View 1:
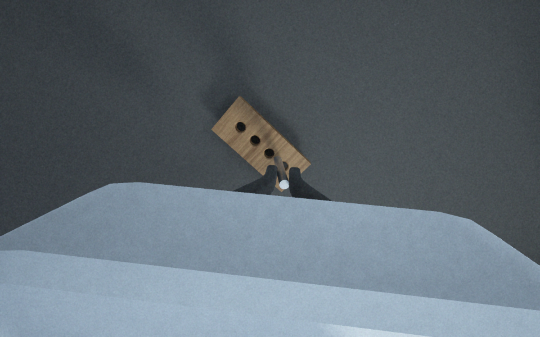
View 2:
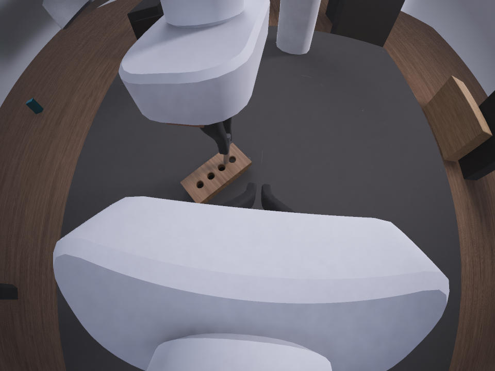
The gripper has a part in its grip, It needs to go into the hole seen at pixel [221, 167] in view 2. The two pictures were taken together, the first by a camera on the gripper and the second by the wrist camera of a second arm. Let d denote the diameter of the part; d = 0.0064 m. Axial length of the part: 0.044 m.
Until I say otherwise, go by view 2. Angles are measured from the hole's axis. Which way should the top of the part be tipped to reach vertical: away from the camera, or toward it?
toward
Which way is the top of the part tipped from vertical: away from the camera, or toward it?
away
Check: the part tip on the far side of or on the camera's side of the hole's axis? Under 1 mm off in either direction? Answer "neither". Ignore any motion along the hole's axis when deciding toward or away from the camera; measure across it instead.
Far side
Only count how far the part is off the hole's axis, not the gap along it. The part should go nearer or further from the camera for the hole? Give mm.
Nearer, 5.0 mm.
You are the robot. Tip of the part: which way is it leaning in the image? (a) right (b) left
b
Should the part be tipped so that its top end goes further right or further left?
left
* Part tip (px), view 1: [277, 159]
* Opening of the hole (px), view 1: [268, 153]
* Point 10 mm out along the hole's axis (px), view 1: [267, 156]
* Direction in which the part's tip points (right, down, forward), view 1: [-0.07, -0.39, 0.92]
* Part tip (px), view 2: [226, 161]
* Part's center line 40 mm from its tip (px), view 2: [227, 138]
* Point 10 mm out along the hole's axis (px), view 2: [220, 163]
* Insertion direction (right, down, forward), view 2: [0.00, 0.35, 0.94]
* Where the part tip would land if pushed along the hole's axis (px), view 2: [226, 162]
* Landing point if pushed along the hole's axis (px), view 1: [277, 159]
